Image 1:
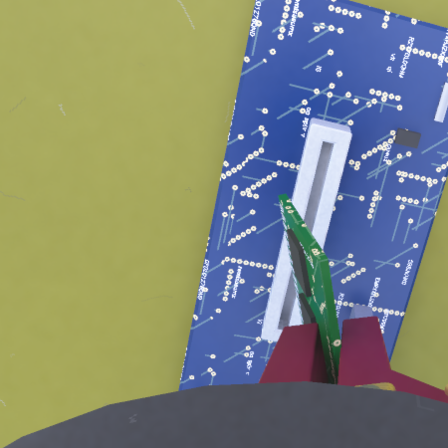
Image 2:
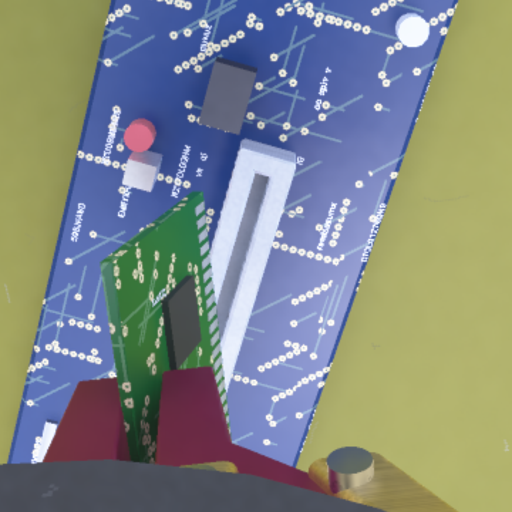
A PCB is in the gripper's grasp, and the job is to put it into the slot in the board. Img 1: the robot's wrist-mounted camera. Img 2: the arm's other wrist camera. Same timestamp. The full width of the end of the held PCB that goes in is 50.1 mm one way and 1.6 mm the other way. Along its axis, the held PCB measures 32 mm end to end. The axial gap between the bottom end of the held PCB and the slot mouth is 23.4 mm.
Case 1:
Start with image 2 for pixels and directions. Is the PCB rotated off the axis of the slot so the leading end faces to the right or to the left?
Right

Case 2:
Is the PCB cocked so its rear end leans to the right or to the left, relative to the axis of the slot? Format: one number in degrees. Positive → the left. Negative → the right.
14

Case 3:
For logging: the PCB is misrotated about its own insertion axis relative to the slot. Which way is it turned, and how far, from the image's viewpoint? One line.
counterclockwise 22 degrees

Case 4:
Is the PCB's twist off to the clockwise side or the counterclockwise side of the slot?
counterclockwise

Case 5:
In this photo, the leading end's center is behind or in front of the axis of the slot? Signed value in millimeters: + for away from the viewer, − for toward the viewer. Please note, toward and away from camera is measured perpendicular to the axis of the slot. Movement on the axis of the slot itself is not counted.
-4.1

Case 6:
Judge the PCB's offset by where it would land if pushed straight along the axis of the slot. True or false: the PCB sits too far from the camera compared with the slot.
False
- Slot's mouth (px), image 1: [304, 241]
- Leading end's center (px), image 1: [301, 301]
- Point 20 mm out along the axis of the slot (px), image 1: [304, 277]
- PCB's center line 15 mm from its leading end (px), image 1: [319, 337]
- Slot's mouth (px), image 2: [223, 309]
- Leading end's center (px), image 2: [216, 350]
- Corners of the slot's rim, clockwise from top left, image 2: [255, 173], [270, 178], [194, 432], [180, 428]
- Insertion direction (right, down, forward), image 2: [0.05, -0.32, 0.95]
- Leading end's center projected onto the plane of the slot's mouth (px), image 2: [227, 288]
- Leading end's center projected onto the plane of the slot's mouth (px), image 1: [301, 256]

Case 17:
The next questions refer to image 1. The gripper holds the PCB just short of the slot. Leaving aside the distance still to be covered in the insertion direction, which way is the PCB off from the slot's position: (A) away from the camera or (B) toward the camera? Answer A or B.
A

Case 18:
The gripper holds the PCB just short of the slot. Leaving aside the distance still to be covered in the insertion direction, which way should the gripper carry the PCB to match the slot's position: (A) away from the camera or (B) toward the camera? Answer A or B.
B
